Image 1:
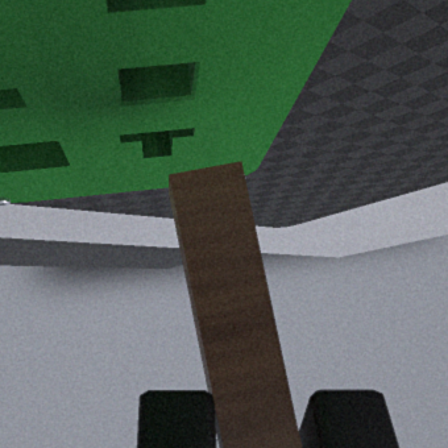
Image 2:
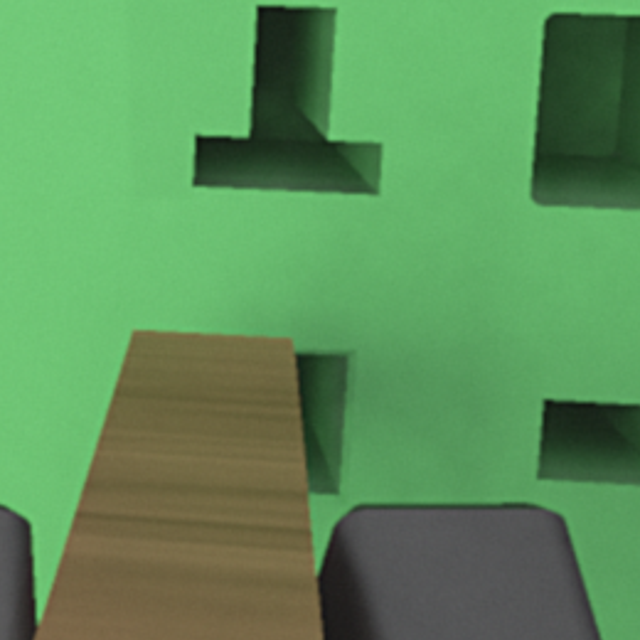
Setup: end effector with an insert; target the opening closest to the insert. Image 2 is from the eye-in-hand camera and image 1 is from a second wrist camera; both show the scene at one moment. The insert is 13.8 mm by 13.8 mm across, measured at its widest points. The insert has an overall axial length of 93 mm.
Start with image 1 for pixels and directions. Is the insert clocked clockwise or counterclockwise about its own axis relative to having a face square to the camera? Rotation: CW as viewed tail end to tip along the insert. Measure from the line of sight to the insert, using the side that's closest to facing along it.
clockwise
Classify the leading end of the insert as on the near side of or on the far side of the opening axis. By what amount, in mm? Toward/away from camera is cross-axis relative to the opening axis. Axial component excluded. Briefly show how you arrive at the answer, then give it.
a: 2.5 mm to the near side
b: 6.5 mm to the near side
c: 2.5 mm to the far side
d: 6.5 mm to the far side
Image 1: tip at (202, 177), opening at (157, 85)
Image 2: tip at (209, 410), opening at (271, 423)
Let g be the gap along the axis, d the offset away from image 1's camera, and s the offset to the right in image 1
s ≈ 6.7 mm
In image 1 it looks 18.1 mm out along the axis: 0.9 g + 0.43 d - 0.01 s = 18.1
In image 2 it looks -2.5 mm out along the axis: 0.3 g - 0.92 d - 0.24 s = -2.5
Solving: g = 17.1 mm, d = 6.5 mm
Answer: d
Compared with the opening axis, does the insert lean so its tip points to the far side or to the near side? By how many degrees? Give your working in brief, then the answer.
If it were straight, the insert would be seen about 74° from end-on
It's seen about 75° from end-on
Its tail end leans 75 - 74 = 1° to the far side, so its tip points to the near side
Answer: near side, 1°
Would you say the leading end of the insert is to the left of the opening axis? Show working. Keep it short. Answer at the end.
Tip at (202, 177), opening at (157, 85)
Gap along the axis ≈ 17.1 mm
Pushed straight in, it lands at (192, 95)
Its miss has a component of 34.1 px right
Scale that way ≈ 5.11 px/mm
Offset = 34.1 / 5.11 = 6.7 mm
Answer: no
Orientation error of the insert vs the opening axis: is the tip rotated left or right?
left
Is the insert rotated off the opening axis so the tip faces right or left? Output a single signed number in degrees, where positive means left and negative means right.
4
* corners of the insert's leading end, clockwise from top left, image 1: (168, 174), (241, 161), (232, 180), (168, 192)
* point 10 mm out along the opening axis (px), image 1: (163, 136)
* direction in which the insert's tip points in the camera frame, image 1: [-0.19, -0.98, 0.09]
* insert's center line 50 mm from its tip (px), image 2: (188, 623)
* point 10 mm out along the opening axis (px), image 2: (281, 455)
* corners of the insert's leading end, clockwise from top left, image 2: (132, 329), (292, 338), (286, 492), (128, 481)
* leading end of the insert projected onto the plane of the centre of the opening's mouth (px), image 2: (199, 360)
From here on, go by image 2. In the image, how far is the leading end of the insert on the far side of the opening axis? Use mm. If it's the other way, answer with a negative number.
-7.7
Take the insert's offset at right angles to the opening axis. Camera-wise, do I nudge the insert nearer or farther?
farther
